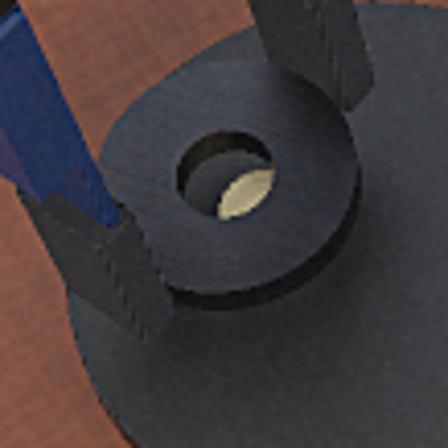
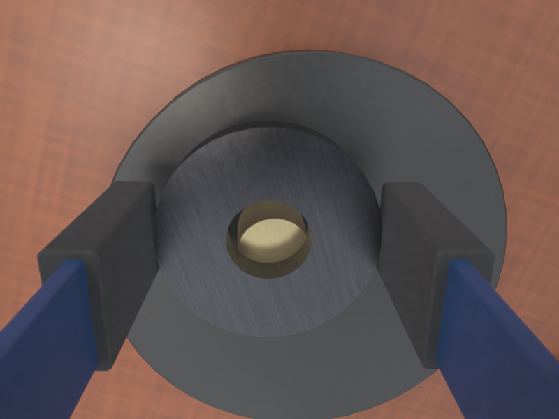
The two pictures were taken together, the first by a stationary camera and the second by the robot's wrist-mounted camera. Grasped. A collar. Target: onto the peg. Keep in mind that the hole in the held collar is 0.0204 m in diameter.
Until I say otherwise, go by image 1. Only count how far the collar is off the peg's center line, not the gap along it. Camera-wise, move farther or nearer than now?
Nearer
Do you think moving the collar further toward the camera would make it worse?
No
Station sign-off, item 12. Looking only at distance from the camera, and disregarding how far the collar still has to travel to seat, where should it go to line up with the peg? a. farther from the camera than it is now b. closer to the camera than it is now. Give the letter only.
b
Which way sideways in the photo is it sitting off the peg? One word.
left
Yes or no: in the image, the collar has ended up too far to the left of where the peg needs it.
Yes
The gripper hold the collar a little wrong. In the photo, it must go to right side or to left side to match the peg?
Right side
